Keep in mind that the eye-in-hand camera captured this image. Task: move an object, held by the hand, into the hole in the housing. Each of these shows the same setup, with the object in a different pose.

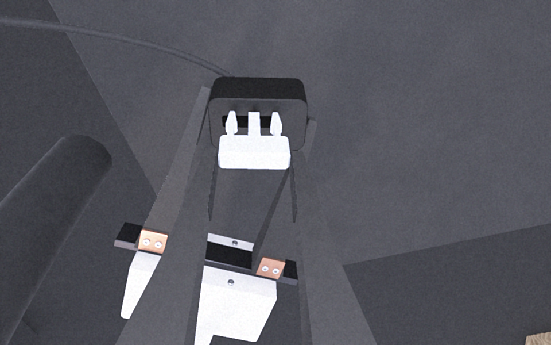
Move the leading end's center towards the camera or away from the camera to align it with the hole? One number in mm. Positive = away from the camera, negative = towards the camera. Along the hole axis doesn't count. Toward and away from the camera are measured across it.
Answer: 5.5
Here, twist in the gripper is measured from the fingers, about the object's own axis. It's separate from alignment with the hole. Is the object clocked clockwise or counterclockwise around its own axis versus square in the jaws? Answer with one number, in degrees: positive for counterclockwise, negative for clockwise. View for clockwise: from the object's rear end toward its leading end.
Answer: 0.0
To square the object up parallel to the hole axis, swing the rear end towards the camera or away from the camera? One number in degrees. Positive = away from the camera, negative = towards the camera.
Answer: 0.4
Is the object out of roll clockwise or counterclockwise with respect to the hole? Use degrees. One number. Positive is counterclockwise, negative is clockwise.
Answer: -1.5
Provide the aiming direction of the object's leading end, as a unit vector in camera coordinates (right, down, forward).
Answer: [-0.05, -0.63, 0.78]

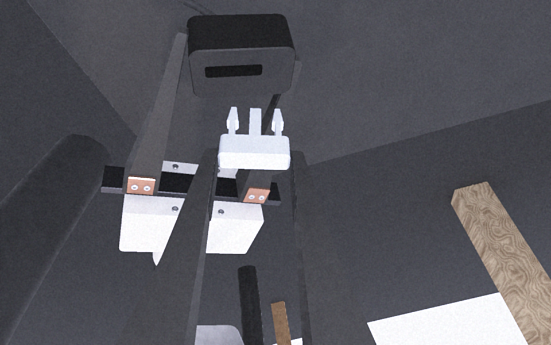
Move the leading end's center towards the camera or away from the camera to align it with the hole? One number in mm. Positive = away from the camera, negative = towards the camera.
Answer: -14.6
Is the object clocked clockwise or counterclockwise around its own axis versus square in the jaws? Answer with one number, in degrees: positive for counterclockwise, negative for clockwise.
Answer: 0.0
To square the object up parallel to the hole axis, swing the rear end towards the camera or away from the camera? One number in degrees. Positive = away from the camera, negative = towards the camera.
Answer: 16.2
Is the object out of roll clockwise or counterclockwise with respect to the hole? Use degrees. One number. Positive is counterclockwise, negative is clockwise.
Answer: 0.0
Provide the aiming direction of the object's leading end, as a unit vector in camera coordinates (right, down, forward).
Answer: [-0.02, -0.69, 0.73]

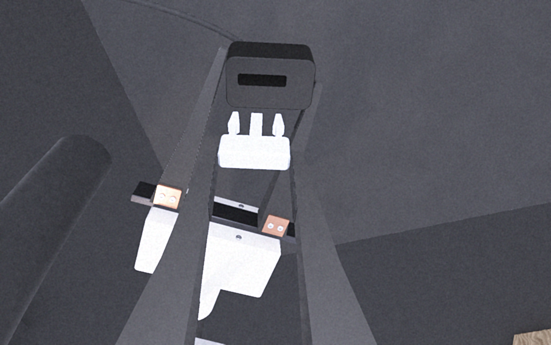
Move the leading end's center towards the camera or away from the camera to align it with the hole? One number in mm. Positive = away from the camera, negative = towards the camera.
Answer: -4.7
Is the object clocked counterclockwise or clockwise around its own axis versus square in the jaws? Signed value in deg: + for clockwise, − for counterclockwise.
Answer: 0.0
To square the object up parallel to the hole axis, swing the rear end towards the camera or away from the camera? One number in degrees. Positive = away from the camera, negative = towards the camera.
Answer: 0.8
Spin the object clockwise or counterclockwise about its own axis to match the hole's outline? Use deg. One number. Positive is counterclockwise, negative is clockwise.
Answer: 0.0
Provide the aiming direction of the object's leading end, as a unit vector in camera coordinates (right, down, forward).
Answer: [-0.01, -0.61, 0.79]

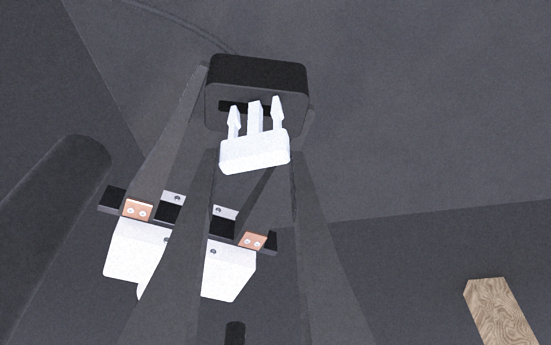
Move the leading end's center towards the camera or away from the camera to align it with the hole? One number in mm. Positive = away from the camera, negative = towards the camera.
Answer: 3.3
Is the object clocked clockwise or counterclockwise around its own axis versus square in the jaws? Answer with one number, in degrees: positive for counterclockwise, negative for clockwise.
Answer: 19.3
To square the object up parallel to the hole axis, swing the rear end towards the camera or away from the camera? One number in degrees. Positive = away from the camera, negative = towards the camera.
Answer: -1.5
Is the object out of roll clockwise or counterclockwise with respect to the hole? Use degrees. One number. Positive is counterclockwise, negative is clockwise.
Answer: 23.9
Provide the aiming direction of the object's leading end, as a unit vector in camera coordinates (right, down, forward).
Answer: [-0.01, -0.78, 0.62]

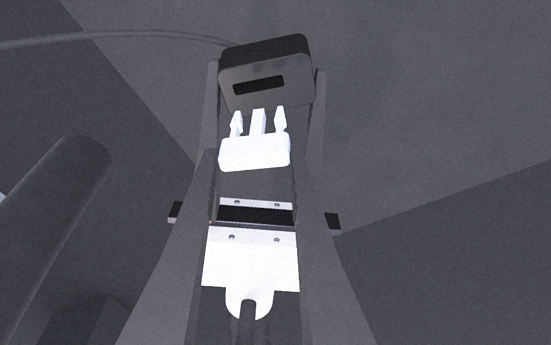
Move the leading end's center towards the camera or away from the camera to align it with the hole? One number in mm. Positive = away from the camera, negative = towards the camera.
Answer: -2.6
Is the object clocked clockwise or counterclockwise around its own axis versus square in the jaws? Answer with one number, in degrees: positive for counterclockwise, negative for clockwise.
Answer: 12.7
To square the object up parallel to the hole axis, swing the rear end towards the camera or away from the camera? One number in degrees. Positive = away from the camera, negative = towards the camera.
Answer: 0.5
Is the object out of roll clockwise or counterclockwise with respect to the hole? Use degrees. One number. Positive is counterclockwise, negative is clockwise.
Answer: -2.4
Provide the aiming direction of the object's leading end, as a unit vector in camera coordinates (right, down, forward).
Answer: [0.04, -0.68, 0.74]

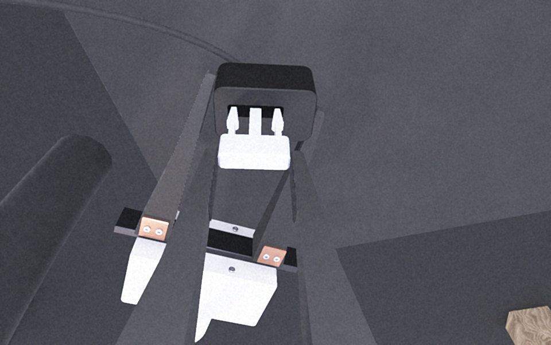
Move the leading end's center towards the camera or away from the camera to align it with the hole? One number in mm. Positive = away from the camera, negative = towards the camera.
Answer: 0.0
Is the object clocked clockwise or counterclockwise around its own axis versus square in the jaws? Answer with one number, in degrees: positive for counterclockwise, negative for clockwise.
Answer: 0.0
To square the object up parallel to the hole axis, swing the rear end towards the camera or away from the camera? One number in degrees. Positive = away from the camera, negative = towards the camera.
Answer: 0.0
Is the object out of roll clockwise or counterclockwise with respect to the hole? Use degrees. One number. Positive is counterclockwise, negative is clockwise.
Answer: 0.0
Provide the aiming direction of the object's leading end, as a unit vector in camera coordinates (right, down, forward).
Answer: [-0.02, -0.69, 0.73]
